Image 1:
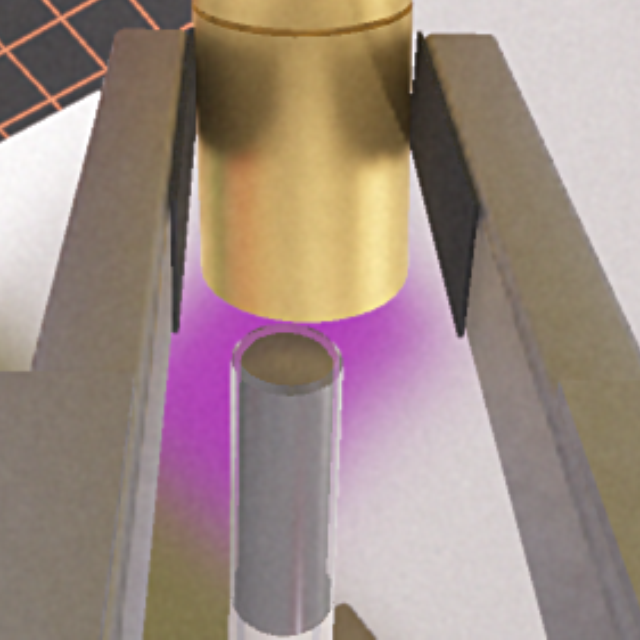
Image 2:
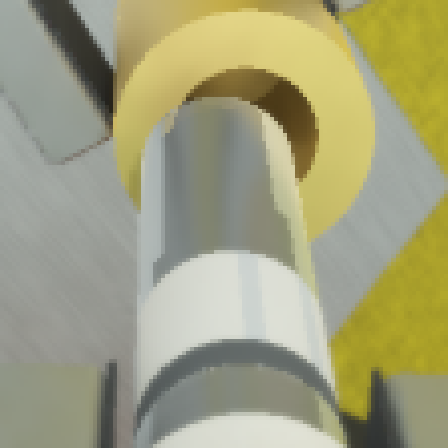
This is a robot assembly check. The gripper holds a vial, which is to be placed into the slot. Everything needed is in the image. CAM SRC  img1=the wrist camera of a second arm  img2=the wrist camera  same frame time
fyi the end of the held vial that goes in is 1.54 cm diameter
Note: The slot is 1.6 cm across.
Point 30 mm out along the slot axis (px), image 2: [264, 238]
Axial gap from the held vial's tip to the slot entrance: 12.2 mm
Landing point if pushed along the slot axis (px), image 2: [211, 127]
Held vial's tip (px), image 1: [287, 353]
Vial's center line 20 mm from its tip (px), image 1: [284, 474]
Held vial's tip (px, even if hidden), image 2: [216, 164]
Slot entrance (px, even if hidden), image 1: [304, 262]
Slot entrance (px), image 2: [244, 138]

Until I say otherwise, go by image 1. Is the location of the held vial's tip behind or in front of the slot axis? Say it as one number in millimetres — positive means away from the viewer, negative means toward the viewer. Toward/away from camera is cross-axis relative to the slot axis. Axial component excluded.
-2.9

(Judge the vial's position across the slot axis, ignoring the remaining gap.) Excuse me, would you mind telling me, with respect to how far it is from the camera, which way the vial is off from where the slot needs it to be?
Too near the camera
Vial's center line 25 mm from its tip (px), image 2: [224, 261]
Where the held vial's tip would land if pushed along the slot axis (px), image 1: [286, 273]

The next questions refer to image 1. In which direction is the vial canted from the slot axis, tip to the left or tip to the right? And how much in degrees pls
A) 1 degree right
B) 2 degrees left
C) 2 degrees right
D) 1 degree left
C

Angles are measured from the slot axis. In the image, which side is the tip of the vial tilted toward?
Right
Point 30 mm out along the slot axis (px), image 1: [305, 448]
